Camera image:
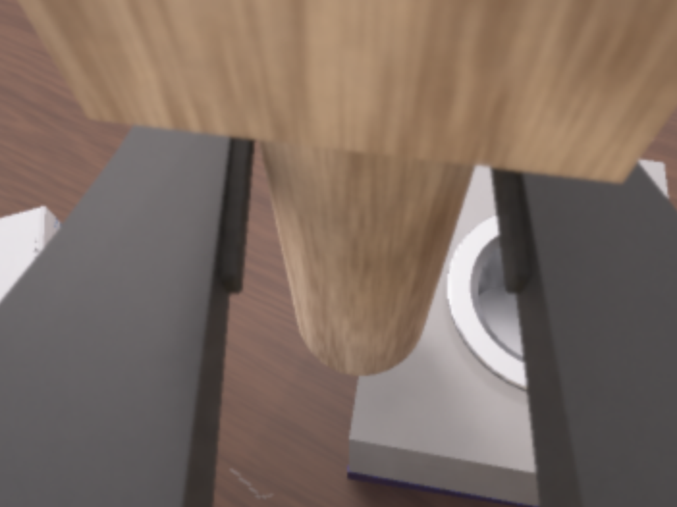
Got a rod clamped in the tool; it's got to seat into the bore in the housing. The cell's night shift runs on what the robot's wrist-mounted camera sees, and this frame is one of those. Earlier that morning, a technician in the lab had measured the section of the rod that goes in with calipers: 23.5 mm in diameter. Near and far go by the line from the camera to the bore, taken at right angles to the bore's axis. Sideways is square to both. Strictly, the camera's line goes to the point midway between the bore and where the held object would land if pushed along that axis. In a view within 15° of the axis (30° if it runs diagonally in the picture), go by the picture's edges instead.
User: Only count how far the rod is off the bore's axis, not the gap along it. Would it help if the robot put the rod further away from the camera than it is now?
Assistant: Yes
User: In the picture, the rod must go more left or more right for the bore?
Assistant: More right
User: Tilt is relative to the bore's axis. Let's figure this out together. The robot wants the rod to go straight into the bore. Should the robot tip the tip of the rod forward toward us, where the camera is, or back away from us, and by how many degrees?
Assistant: Forward toward us, 4 degrees.
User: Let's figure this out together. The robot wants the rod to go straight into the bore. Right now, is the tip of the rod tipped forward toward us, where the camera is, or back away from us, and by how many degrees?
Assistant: Back away from us, 4 degrees.
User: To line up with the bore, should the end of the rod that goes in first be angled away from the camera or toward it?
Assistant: toward
